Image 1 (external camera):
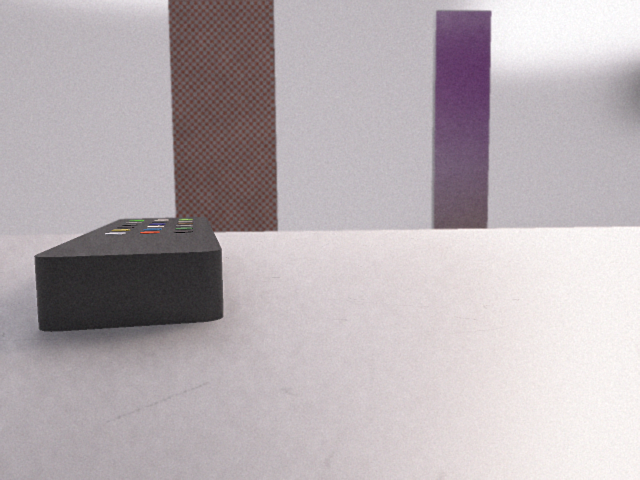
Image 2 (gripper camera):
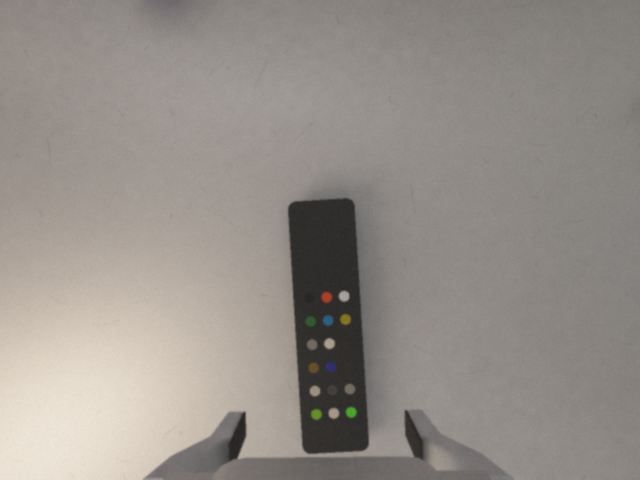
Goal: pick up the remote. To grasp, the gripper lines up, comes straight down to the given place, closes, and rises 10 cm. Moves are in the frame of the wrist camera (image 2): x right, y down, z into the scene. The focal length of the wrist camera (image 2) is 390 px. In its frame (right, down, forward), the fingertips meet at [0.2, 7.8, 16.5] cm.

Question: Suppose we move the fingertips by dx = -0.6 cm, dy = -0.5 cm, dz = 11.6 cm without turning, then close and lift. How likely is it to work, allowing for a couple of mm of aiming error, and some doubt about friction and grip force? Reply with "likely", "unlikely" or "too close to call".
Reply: too close to call

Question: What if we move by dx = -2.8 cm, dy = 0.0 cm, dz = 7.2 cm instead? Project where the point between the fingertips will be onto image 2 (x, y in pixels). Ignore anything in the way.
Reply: [278, 367]

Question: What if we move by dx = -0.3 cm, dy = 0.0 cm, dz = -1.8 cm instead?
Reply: [318, 445]

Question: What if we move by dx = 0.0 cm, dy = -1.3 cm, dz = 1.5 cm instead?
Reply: [324, 380]

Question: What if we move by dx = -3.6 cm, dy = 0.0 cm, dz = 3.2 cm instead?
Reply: [252, 393]
